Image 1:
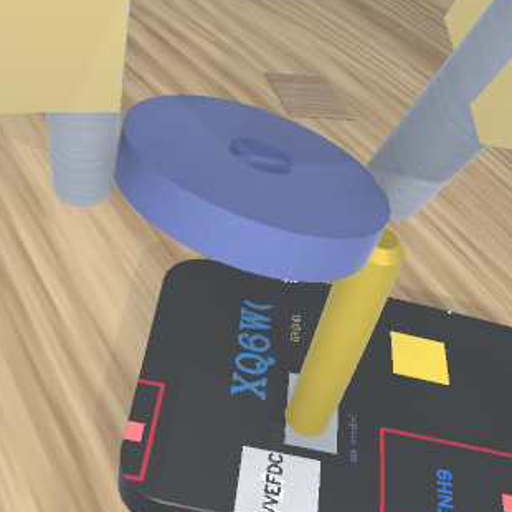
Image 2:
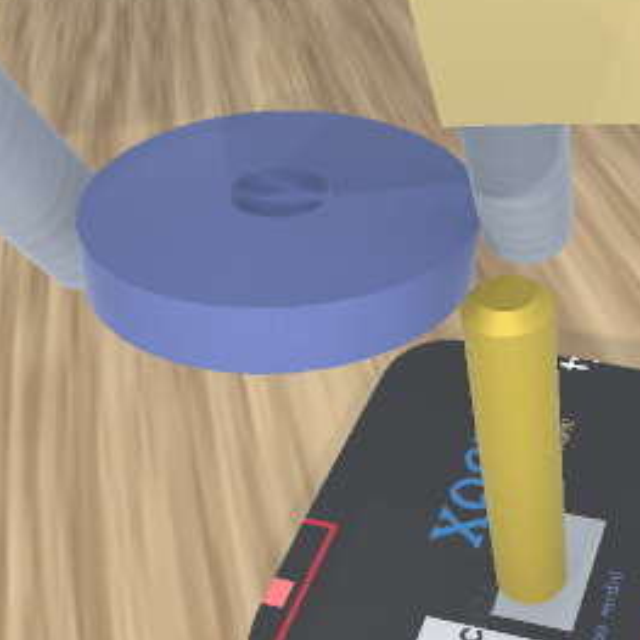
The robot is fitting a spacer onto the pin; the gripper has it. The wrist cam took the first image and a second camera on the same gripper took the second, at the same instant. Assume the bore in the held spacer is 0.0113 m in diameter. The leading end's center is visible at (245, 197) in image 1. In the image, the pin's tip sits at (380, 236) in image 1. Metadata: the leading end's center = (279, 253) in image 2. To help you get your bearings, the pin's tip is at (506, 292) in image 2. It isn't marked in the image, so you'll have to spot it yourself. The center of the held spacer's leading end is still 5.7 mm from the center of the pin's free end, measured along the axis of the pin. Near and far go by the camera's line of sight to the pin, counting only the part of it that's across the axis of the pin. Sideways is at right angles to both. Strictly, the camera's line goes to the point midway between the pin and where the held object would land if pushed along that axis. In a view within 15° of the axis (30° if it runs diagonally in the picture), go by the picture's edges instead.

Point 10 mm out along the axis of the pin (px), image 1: (396, 191)
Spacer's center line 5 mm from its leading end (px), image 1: (255, 171)
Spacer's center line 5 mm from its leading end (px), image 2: (279, 215)
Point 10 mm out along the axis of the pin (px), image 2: (500, 219)
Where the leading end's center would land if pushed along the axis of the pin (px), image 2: (289, 292)
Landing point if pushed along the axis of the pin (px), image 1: (240, 223)
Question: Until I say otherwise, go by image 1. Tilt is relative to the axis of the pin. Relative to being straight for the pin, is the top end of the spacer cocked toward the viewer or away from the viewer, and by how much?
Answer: Away from the viewer, 9.5°
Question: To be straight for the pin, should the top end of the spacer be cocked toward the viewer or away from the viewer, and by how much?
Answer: Toward the viewer, 9.5°
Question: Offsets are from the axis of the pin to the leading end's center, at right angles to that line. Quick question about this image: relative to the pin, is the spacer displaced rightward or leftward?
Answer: It's displaced leftward.
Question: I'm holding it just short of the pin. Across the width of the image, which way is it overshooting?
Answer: To the left.
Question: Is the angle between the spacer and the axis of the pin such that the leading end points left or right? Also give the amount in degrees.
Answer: Left, 7.2°
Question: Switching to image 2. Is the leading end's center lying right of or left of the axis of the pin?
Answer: Left
